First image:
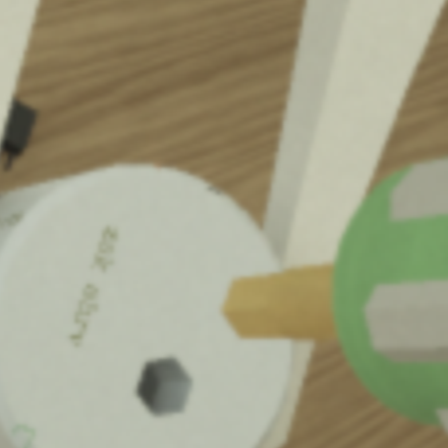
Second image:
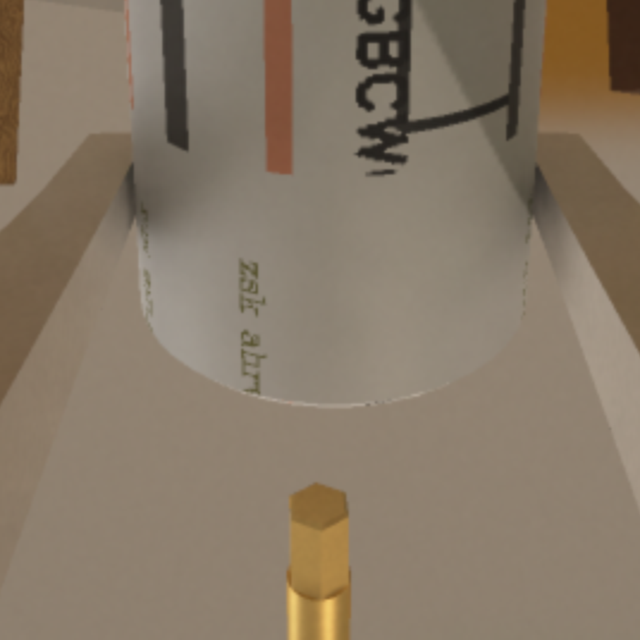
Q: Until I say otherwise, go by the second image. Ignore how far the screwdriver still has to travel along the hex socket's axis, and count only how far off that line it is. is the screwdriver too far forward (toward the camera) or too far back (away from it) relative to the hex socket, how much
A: too far forward, 7.2 mm
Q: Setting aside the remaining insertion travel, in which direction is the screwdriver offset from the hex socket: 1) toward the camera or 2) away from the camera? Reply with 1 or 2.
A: 1
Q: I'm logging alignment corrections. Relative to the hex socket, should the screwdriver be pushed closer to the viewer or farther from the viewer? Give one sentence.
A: It should be pushed farther from the viewer.
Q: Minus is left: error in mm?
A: -4.9 mm
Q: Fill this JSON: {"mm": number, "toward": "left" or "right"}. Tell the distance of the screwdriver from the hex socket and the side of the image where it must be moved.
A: {"mm": 4.9, "toward": "right"}
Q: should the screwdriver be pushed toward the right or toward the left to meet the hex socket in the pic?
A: toward the right
